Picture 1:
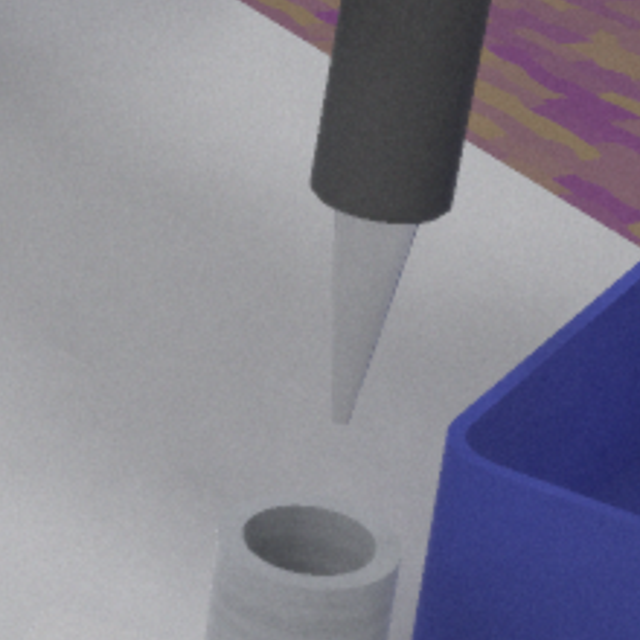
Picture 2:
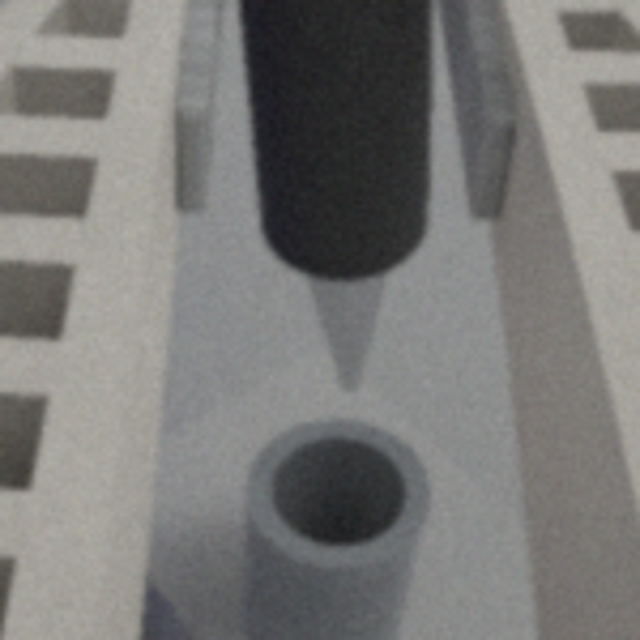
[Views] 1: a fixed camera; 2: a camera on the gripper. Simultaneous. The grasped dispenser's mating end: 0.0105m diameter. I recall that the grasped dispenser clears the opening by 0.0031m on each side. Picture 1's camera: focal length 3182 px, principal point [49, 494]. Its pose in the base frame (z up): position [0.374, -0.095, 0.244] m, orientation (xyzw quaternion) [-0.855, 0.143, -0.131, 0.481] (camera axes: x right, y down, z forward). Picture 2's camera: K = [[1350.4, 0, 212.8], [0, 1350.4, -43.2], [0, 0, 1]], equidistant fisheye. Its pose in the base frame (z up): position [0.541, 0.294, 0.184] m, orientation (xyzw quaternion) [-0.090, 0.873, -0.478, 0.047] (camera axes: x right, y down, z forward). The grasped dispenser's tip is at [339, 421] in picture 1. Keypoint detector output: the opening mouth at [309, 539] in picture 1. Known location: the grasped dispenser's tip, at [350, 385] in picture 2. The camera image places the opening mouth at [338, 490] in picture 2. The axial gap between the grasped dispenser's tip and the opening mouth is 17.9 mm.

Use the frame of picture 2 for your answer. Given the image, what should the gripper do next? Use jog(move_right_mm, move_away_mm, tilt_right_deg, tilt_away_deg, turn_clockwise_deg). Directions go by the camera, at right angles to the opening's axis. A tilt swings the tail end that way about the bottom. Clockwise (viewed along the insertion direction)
jog(0.2, -2.4, 5, 5, 0)
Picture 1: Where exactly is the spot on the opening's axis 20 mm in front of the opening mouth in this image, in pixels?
[330, 397]
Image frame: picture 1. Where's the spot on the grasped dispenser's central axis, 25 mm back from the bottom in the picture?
[375, 225]
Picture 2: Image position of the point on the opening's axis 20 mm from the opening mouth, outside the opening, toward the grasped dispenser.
[351, 389]
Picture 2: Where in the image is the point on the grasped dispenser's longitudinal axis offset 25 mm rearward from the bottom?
[345, 242]
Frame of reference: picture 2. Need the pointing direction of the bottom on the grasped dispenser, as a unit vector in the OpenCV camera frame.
[0.09, 0.80, 0.59]
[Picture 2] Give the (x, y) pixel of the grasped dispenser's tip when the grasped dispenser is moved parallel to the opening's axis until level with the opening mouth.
[339, 475]
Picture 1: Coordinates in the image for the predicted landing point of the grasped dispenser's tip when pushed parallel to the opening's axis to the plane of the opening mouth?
[320, 549]
